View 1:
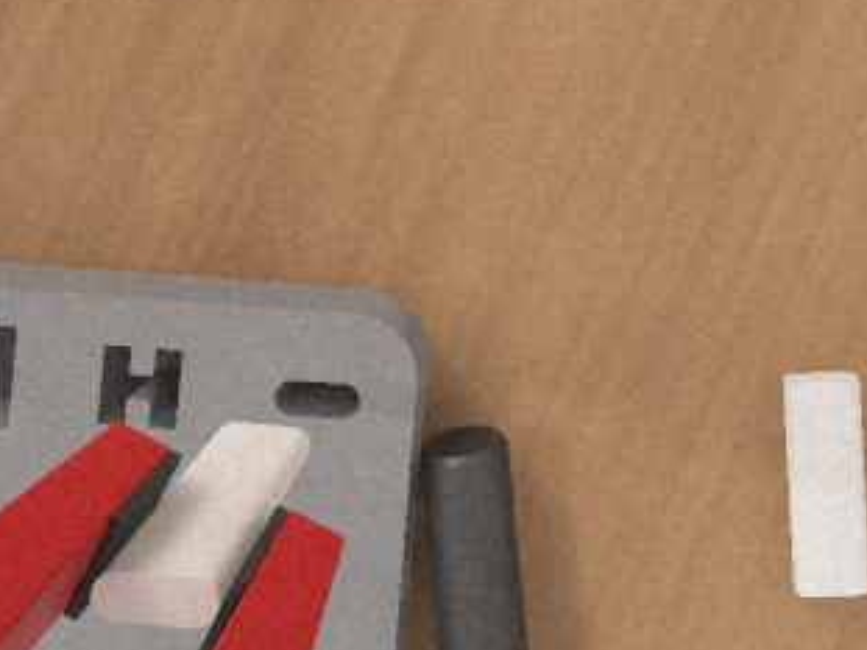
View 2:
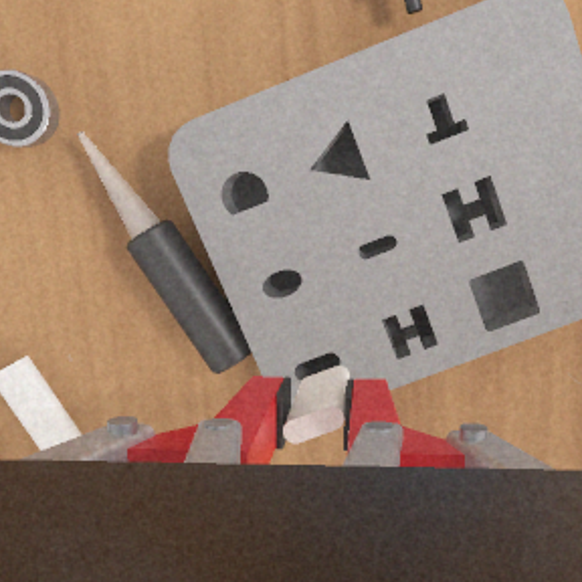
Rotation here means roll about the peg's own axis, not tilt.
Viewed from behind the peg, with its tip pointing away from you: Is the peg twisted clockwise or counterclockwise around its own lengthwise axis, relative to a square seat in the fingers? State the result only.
counterclockwise

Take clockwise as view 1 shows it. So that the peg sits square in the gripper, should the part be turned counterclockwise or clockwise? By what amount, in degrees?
22° clockwise

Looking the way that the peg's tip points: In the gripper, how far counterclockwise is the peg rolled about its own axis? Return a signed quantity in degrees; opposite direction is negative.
22

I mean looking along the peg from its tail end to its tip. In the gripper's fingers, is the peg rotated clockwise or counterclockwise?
counterclockwise
